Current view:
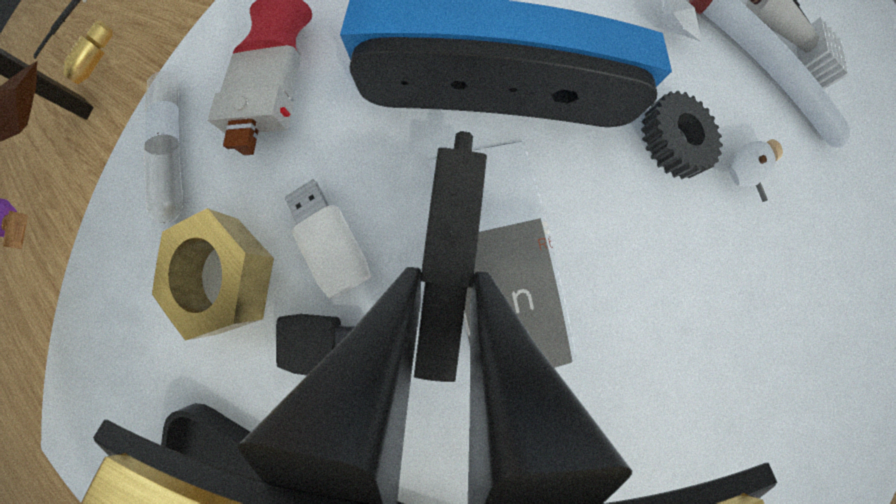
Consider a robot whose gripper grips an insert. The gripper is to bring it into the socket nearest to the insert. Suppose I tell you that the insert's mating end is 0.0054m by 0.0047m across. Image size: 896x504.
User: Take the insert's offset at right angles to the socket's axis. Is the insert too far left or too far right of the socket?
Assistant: right

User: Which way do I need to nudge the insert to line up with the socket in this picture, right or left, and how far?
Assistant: Left, 3 mm

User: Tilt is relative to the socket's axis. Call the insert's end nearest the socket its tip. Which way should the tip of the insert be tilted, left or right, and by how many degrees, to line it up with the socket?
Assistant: Left, 3.3 degrees

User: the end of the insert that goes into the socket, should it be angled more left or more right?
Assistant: left

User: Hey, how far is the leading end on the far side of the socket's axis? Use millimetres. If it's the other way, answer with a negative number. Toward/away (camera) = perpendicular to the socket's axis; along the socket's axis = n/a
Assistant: 2

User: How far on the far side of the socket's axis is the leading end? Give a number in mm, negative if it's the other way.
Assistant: 2

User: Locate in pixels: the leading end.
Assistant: x=464, y=134

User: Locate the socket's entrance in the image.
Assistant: x=458, y=85

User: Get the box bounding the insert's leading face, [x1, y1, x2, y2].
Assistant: [456, 130, 473, 137]

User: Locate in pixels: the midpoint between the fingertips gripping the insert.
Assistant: x=446, y=288

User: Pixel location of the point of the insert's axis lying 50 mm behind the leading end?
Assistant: x=444, y=302

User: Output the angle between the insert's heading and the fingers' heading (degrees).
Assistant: 54.0 degrees

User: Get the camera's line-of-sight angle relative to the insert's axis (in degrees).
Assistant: 66.2 degrees

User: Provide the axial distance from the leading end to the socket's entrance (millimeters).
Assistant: 16 mm

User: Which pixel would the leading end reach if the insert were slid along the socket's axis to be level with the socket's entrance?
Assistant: x=467, y=89

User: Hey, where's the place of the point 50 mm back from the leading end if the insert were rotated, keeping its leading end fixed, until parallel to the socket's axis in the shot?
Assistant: x=454, y=303
